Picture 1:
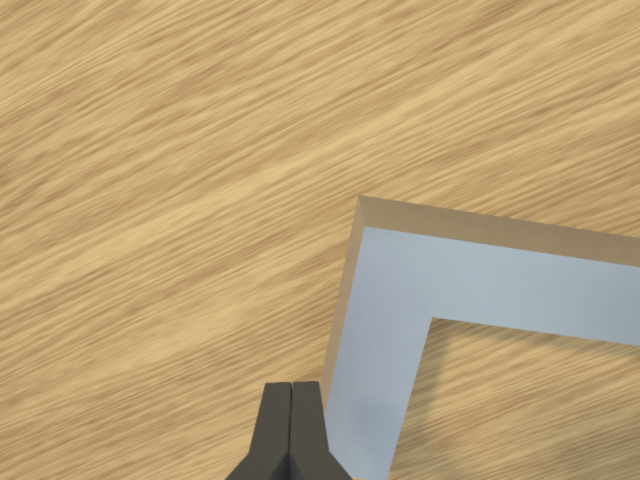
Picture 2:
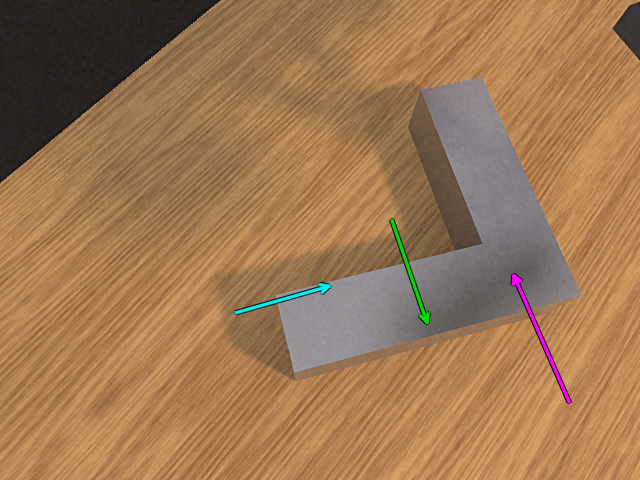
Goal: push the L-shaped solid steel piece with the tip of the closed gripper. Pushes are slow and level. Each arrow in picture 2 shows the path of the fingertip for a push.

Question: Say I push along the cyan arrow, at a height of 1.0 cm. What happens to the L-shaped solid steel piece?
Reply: It slides along with almost no turn.
